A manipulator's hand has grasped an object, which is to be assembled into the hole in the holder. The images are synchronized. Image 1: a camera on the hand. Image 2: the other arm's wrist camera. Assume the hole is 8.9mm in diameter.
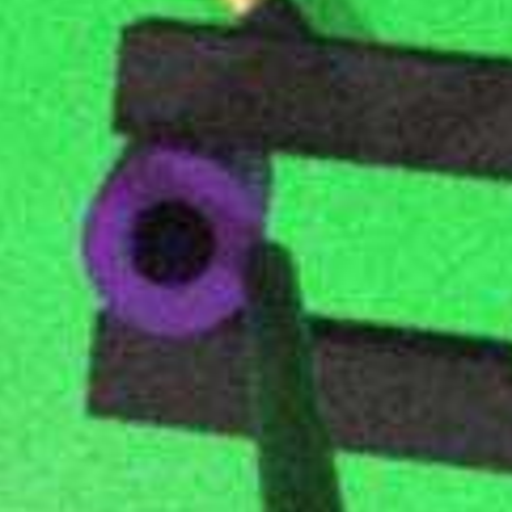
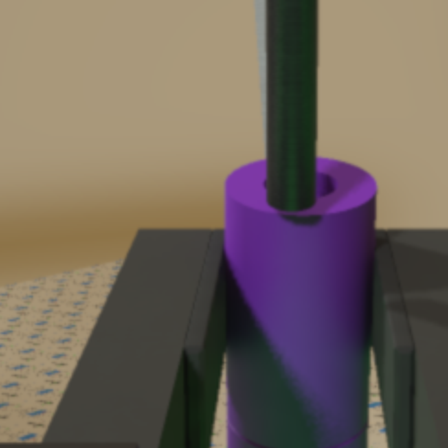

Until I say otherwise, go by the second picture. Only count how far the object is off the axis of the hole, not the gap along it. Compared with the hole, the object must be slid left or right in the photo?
Right
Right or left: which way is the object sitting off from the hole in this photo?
left
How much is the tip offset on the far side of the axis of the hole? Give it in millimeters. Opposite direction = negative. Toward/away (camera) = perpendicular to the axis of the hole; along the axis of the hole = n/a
-10
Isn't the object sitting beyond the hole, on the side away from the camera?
No
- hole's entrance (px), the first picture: (171, 243)
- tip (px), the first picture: (268, 267)
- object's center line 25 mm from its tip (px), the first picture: (275, 316)
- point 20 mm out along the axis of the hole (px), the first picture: (159, 277)
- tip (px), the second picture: (291, 200)
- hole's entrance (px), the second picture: (300, 184)
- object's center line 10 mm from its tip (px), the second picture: (291, 117)
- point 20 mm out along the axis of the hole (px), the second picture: (303, 20)
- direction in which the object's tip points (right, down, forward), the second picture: [-0.01, 0.92, 0.39]
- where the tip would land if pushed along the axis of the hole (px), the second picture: (291, 217)
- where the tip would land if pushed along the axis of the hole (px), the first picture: (268, 264)
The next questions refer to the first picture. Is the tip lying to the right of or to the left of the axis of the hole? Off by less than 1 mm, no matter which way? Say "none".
right
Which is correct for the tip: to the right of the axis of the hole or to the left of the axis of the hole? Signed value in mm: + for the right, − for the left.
9
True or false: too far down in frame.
True
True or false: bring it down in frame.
False
